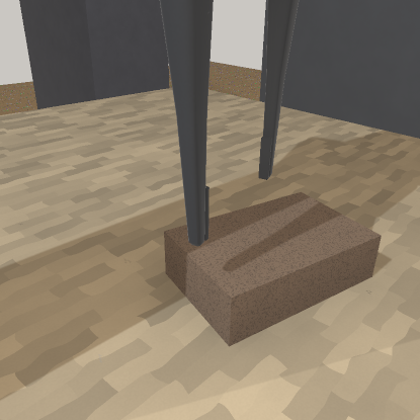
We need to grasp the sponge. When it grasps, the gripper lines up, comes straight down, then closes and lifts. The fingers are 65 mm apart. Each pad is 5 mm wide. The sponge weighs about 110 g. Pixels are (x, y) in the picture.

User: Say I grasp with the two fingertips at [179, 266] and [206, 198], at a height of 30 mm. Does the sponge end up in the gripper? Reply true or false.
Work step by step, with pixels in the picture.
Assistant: Way in: clear.
Between the pads: nothing. They close 5 mm short of it.
Answer: false
